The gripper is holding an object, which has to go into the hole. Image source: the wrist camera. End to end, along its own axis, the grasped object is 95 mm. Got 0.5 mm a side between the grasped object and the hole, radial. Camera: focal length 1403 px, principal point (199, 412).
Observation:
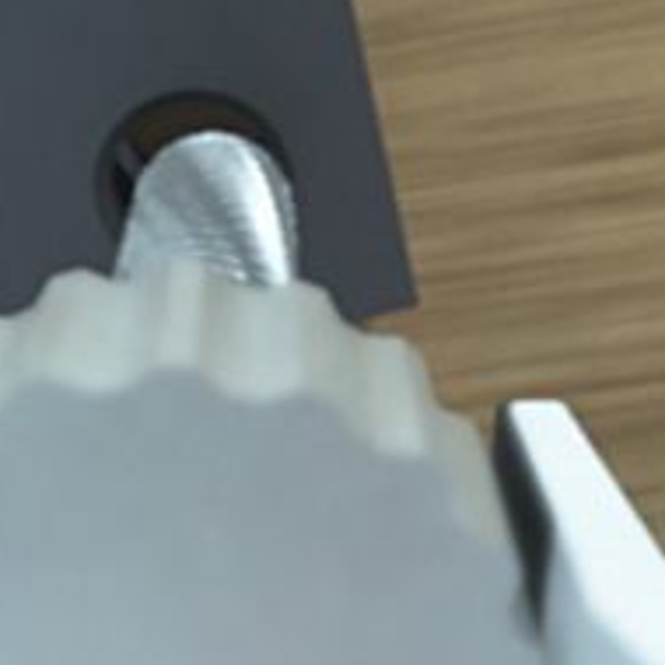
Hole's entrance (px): (193, 188)
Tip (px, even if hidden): (213, 208)
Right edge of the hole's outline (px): (277, 188)
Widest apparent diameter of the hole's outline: 168 px
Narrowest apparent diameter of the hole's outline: 160 px
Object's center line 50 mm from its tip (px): (195, 389)
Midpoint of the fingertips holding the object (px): (176, 534)
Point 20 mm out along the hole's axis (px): (193, 246)
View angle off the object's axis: 19 degrees
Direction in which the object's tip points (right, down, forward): [0.04, -0.46, 0.88]
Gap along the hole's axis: 2.3 mm
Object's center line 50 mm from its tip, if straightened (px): (217, 390)
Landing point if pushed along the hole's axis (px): (213, 201)
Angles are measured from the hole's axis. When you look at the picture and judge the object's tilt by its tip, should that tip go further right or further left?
The tip should go further left.
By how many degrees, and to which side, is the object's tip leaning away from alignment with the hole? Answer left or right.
2 degrees, right
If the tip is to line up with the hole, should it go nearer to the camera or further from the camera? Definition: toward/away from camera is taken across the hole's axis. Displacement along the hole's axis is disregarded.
Nearer
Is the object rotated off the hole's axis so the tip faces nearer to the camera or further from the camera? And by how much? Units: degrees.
0 degrees
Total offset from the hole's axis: 3.0 mm
